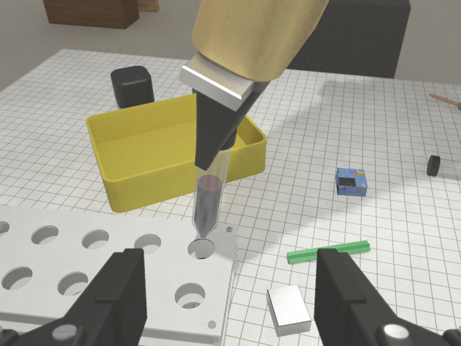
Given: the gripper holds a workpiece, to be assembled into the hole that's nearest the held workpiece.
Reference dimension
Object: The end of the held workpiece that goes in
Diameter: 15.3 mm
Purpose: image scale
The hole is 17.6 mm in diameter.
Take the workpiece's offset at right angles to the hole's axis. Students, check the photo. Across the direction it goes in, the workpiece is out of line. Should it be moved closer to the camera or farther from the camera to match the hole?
Farther

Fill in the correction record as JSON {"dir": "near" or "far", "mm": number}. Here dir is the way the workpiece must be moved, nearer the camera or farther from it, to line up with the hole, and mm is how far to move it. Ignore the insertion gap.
{"dir": "far", "mm": 8}

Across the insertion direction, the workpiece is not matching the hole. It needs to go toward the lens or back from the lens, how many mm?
Back from the lens, 8 mm.

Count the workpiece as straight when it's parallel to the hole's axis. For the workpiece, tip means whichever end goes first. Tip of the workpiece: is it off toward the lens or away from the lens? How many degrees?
Away from the lens, 3°

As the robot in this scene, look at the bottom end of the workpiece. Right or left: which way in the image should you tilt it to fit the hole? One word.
right

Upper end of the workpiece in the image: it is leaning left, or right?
right

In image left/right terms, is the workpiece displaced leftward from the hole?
No

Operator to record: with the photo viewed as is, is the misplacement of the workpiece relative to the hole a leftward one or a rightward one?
Rightward

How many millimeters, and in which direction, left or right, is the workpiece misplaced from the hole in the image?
2 mm, right
